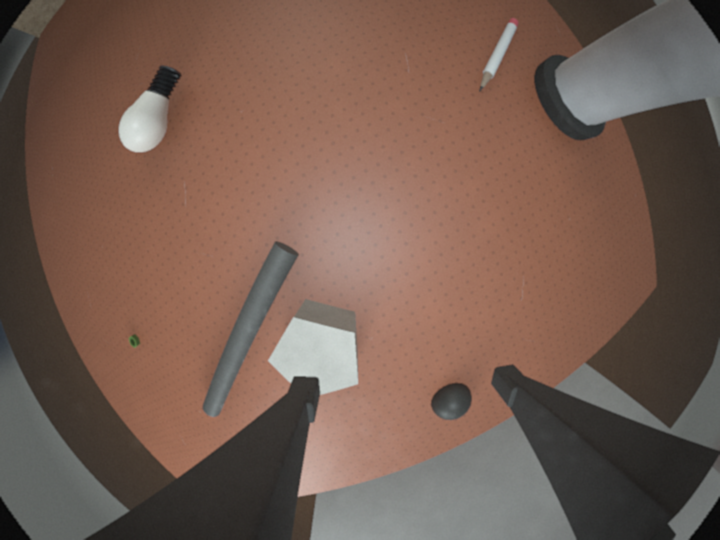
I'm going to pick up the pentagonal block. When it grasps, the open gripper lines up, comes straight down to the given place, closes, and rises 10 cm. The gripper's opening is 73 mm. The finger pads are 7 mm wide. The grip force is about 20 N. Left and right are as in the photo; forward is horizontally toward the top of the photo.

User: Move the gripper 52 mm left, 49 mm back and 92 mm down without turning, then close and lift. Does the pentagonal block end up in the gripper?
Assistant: Yes

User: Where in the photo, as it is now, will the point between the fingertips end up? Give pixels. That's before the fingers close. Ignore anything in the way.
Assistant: (318, 367)

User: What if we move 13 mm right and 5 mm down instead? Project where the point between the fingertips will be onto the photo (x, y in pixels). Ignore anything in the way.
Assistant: (438, 375)

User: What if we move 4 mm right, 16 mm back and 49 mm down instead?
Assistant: (400, 358)
